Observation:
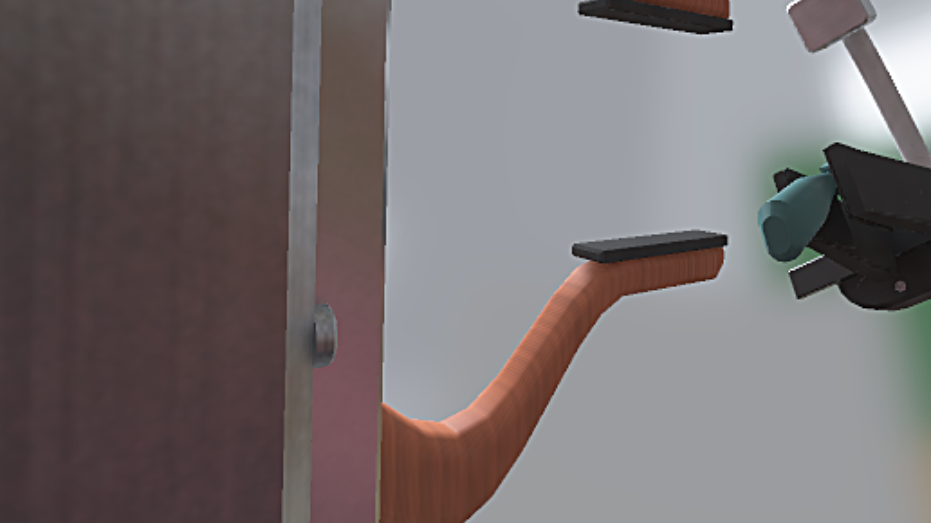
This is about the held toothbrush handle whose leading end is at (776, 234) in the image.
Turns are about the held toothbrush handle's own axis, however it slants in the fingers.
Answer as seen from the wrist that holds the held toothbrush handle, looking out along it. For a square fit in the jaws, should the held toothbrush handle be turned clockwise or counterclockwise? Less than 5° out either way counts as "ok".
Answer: clockwise
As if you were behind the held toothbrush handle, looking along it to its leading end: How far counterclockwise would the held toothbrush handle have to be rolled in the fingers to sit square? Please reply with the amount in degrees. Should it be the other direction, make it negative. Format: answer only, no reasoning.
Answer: -10.9
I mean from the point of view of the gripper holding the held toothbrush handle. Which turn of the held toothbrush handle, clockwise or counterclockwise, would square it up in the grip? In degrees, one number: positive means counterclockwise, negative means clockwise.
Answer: -10.9
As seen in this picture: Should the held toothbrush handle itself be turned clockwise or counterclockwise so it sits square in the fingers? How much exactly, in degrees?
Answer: counterclockwise, 10.9°
